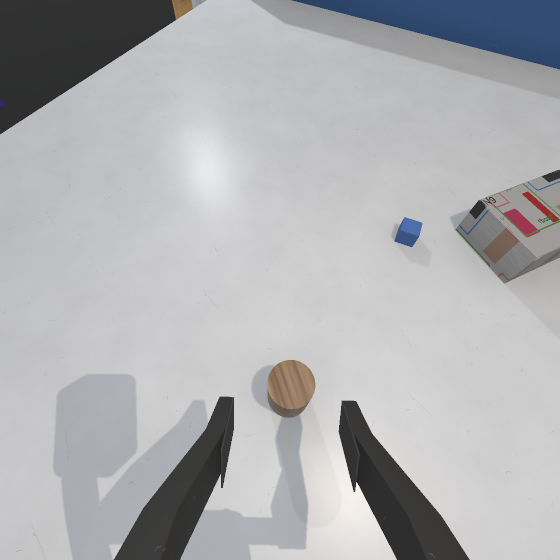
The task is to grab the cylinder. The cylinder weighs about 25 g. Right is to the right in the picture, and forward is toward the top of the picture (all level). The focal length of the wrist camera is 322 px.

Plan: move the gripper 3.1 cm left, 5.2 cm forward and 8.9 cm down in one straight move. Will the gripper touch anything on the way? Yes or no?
Yes

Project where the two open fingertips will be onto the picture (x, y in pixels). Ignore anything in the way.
[212, 362] and [279, 365]

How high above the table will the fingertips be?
0.0 cm

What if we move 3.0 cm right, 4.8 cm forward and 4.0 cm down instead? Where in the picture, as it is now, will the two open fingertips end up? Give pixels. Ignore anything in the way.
[283, 350] and [363, 353]

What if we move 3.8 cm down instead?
[239, 421] and [329, 423]

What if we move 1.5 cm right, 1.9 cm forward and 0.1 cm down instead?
[261, 378] and [361, 382]

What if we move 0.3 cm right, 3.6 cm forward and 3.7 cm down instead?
[247, 365] and [329, 368]

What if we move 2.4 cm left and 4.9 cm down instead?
[205, 422] and [291, 425]

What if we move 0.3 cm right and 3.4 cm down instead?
[244, 420] and [335, 423]

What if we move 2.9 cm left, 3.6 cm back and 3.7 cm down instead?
[186, 486] and [285, 489]

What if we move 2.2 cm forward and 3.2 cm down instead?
[240, 384] and [327, 387]
